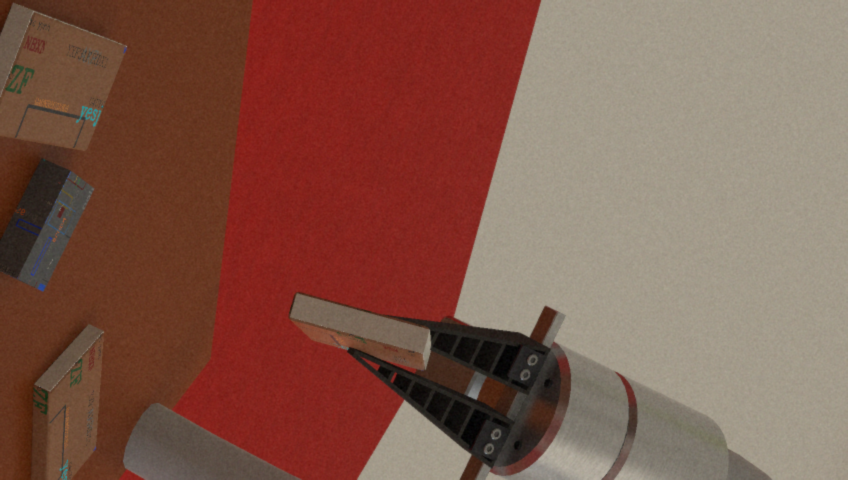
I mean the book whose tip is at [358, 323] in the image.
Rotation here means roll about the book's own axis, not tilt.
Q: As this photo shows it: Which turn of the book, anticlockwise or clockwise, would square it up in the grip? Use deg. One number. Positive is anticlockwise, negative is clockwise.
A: -11.2
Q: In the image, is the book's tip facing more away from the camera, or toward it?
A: toward
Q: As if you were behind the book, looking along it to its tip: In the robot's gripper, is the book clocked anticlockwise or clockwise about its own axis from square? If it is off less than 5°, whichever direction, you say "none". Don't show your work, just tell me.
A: clockwise
